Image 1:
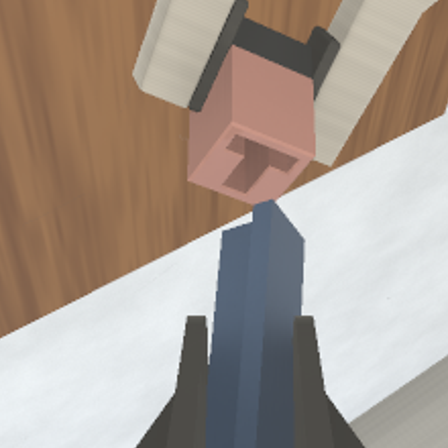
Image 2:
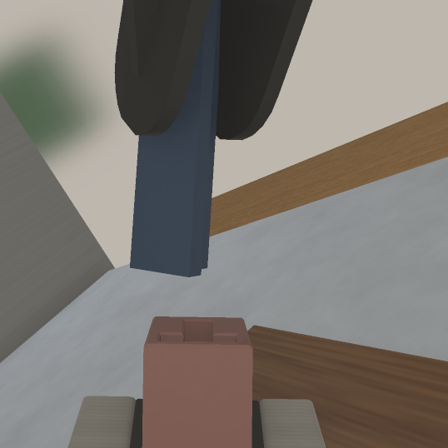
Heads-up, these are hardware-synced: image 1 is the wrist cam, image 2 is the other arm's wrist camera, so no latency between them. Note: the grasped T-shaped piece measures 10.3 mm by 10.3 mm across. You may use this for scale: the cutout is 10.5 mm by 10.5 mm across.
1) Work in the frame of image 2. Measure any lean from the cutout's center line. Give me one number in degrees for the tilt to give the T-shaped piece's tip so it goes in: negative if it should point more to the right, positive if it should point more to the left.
-3.0°
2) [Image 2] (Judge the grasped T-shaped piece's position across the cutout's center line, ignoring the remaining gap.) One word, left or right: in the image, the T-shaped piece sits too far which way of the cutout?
left
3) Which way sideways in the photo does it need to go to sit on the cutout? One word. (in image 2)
right
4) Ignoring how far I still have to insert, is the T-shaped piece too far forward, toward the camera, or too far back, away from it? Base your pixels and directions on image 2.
It's too far back.
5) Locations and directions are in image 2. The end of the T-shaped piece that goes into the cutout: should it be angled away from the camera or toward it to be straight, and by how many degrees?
Away from the camera, 2.1°
